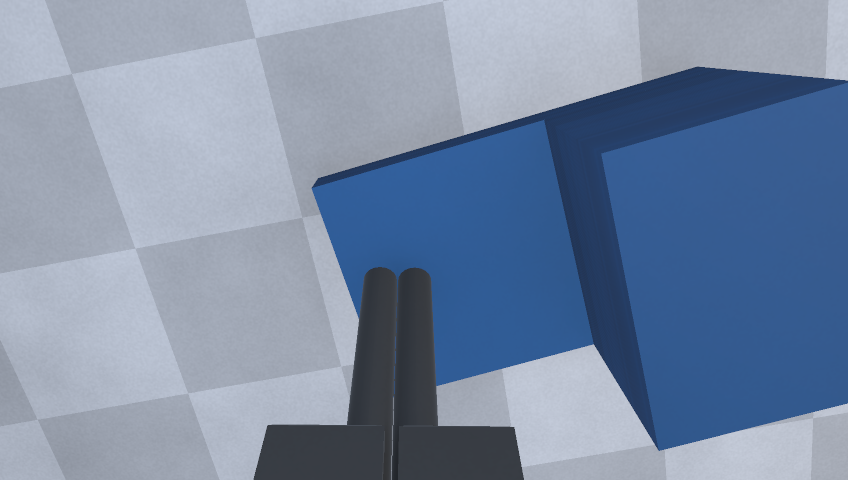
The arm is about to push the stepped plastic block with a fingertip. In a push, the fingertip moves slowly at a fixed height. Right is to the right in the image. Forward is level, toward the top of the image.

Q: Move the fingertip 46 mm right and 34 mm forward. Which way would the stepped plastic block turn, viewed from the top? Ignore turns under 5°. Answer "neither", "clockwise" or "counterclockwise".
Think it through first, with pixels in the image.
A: The push goes from (397, 289) to (612, 141).
In the image, it goes mostly right.
The center of mass is at (624, 243). Projected to the push's height, it's at (612, 232).
The push's line passes above the center of mass.
Pushing right, above the center of mass, turns it clockwise.
Answer: clockwise

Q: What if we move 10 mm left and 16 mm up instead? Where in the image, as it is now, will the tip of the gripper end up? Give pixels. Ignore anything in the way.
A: (347, 321)

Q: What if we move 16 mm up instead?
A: (396, 320)

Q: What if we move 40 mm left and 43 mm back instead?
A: (240, 446)
